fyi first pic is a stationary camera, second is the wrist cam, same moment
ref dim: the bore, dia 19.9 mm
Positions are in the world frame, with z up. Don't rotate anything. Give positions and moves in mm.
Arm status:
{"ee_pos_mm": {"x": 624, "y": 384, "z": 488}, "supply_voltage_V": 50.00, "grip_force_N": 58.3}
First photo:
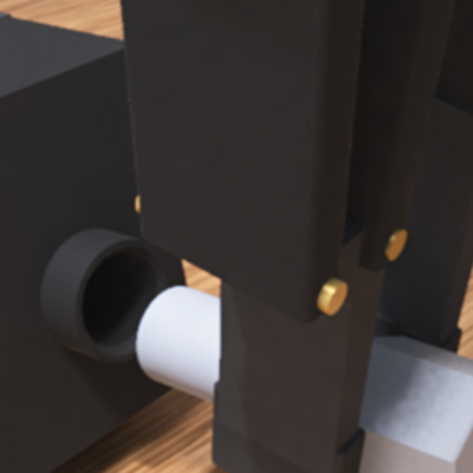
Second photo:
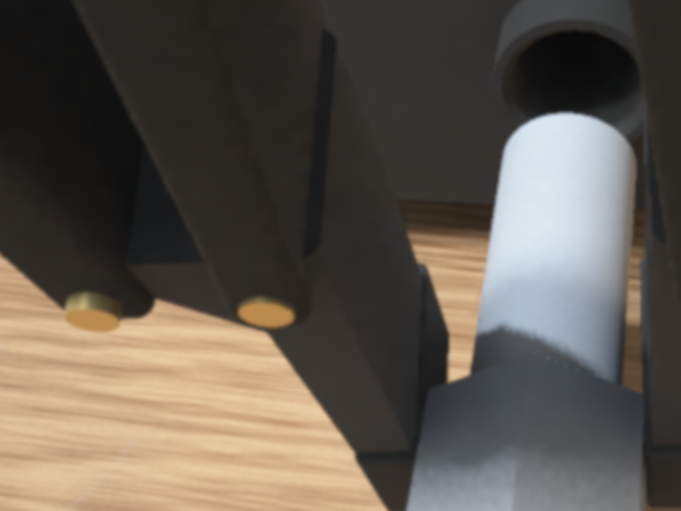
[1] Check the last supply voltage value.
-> 50.00 V
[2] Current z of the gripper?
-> 488 mm
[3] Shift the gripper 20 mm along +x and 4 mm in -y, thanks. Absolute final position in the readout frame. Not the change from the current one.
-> {"x": 644, "y": 380, "z": 488}
